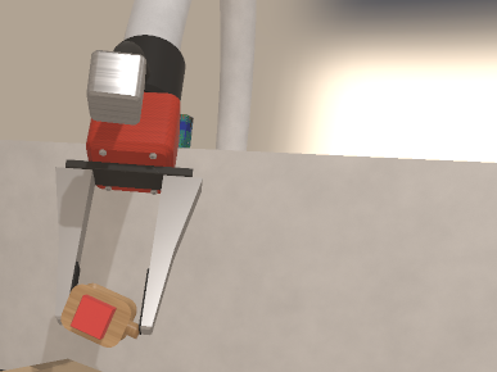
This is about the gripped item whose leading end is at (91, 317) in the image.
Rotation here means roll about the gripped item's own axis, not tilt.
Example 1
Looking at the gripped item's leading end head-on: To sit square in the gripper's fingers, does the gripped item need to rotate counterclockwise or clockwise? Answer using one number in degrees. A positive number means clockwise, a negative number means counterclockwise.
-18
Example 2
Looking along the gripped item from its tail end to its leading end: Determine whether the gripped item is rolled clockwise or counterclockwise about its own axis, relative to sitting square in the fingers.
counterclockwise
